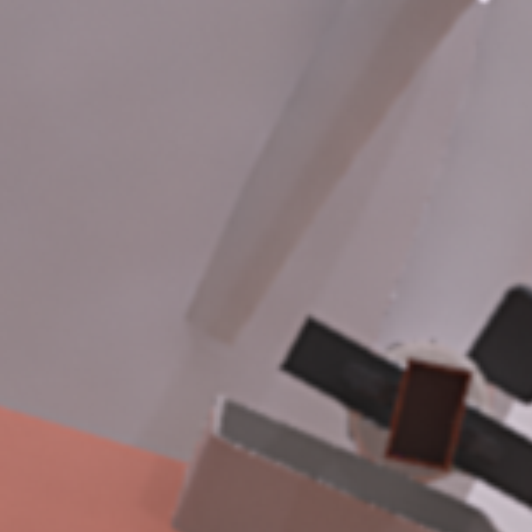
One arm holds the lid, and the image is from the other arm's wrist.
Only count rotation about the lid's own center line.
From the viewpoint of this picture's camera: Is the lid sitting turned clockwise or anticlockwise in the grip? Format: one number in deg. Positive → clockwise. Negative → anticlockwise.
-16.7
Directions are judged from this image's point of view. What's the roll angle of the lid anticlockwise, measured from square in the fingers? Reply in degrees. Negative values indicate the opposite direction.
16.7
